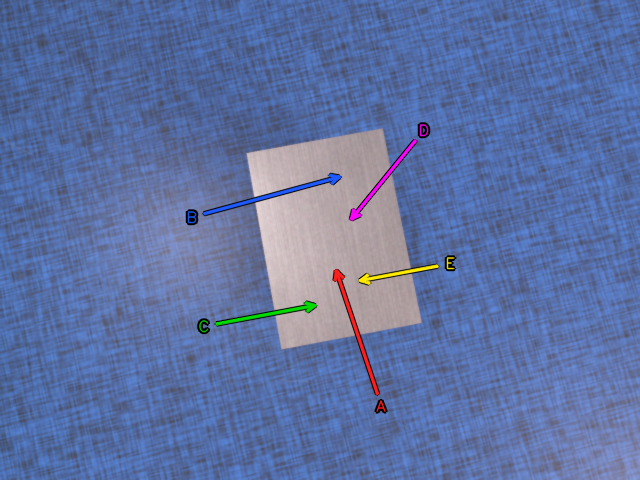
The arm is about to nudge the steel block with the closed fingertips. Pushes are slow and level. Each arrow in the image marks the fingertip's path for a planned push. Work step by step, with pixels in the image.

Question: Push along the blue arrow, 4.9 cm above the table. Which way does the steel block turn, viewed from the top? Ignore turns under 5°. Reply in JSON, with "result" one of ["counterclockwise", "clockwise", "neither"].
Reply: Center of mass: [330, 243]
Path: [204, 213] to [338, 177]
Looking along the push, its line passes 2.2 cm left of the center of mass.
Pushing on the left turns it clockwise.
Answer: {"result": "clockwise"}
